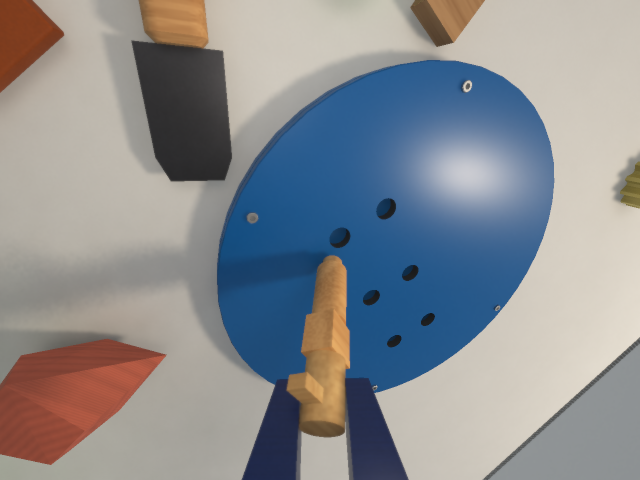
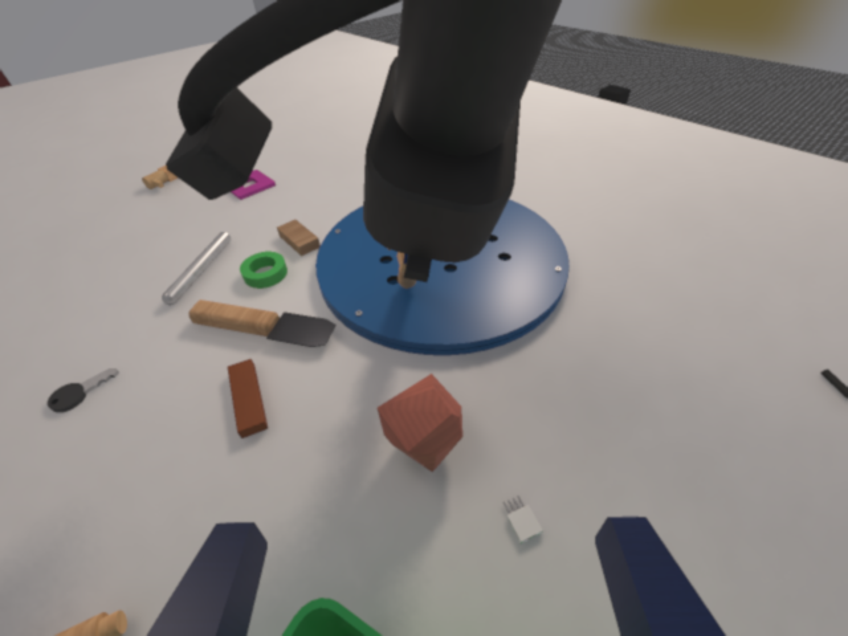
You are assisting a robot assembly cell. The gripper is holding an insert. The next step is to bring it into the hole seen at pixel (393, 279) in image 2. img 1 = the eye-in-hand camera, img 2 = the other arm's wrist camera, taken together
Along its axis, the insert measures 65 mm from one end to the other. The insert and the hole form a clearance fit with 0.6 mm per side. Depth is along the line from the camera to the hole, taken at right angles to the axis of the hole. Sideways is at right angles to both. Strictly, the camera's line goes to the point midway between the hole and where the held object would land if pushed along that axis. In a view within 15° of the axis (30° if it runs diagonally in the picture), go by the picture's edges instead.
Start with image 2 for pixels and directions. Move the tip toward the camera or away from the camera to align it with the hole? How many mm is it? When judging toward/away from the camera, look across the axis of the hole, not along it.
6.9 mm away
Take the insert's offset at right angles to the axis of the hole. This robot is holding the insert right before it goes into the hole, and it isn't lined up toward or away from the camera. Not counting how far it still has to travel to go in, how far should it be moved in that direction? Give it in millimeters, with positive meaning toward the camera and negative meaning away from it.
-6.9 mm
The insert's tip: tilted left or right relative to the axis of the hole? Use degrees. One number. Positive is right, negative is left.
-5
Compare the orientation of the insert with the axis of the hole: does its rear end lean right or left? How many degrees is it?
5 deg right
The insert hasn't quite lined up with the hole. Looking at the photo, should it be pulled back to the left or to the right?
It should be pulled back to the left.
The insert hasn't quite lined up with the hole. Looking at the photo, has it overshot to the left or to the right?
It has overshot to the right.
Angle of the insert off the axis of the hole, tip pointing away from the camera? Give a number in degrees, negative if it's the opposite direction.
25
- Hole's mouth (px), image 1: (340, 237)
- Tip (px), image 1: (332, 262)
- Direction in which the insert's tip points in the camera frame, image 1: [0.08, -0.63, 0.77]
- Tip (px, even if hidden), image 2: (406, 283)
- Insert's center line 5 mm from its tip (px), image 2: (407, 280)
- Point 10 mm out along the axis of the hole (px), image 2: (392, 268)
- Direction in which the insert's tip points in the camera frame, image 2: [-0.11, 0.33, 0.94]
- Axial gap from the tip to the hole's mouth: 2.1 mm
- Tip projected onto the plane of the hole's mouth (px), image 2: (406, 285)
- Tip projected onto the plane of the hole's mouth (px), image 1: (330, 259)
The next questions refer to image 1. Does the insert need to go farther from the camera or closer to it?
Closer to the camera, by 6.3 mm.
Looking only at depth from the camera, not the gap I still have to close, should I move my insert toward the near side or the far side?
Toward the near side.
